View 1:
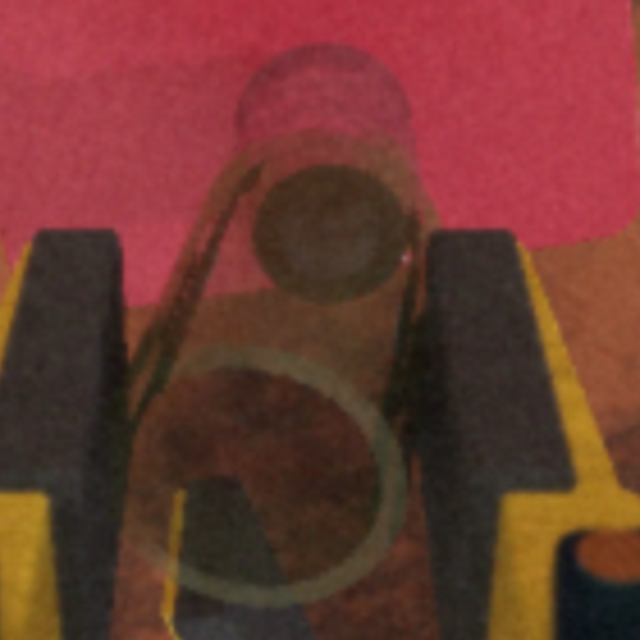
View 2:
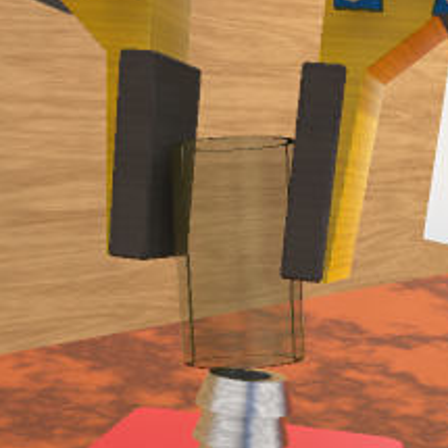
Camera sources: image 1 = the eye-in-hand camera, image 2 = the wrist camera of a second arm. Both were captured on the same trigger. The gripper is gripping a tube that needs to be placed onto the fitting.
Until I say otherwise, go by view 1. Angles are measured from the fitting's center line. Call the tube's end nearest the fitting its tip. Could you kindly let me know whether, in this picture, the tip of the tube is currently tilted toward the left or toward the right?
The tip is tilted toward the right.
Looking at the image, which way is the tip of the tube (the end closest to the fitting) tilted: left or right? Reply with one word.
right
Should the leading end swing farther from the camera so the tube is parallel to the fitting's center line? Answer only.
No
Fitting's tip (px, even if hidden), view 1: (330, 235)
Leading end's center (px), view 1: (320, 243)
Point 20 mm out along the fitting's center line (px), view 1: (338, 355)
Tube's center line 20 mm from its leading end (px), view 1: (285, 361)
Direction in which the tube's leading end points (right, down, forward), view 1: [0.15, -0.44, 0.89]
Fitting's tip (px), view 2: (247, 374)
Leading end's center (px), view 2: (243, 361)
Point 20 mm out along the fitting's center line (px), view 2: (259, 257)
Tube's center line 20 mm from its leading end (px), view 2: (238, 243)
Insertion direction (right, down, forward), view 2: [-0.10, 0.96, 0.27]
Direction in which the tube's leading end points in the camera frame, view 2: [0.04, 0.98, 0.22]
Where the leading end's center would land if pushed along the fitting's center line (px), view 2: (242, 373)
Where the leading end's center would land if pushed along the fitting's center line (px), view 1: (319, 232)
